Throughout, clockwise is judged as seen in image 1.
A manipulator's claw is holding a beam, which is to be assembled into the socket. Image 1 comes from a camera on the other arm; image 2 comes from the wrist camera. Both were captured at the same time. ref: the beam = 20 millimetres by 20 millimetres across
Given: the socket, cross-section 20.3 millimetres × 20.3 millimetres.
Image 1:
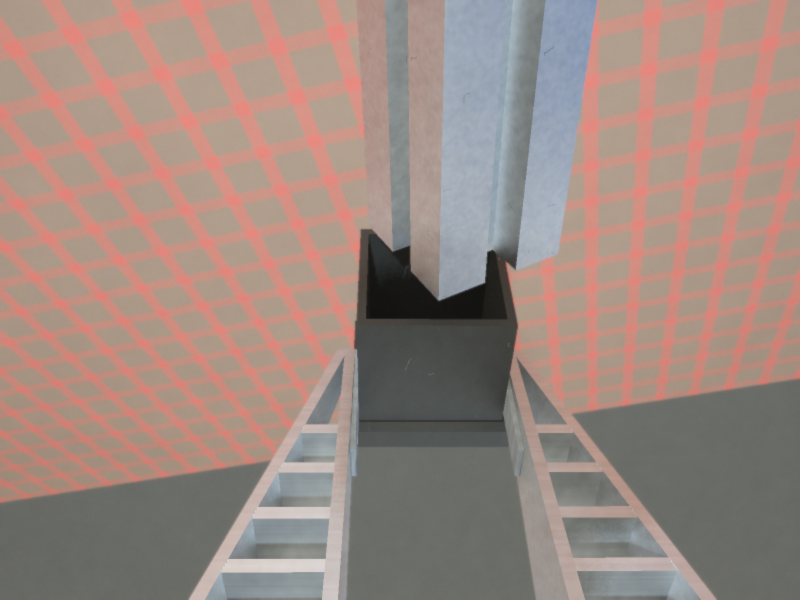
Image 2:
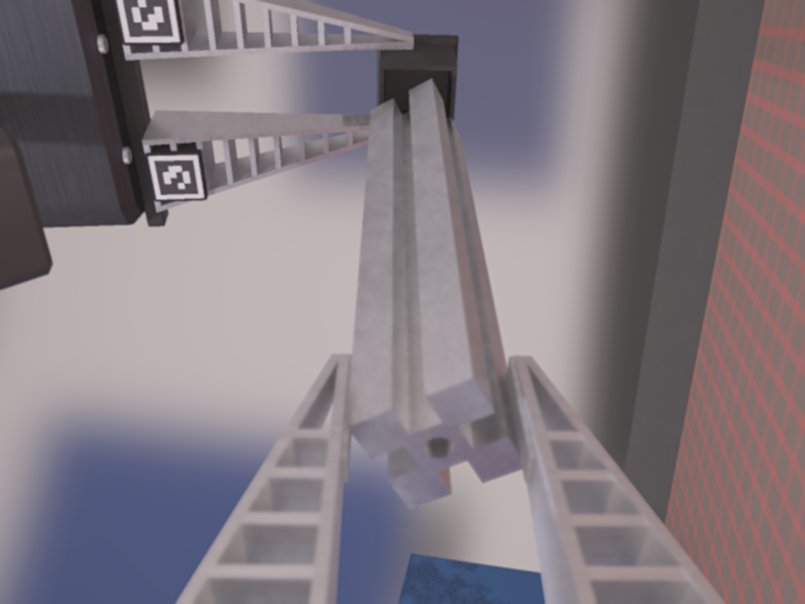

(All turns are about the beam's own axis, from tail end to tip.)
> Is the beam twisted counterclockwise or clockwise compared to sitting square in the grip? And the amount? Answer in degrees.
Counterclockwise, 29°
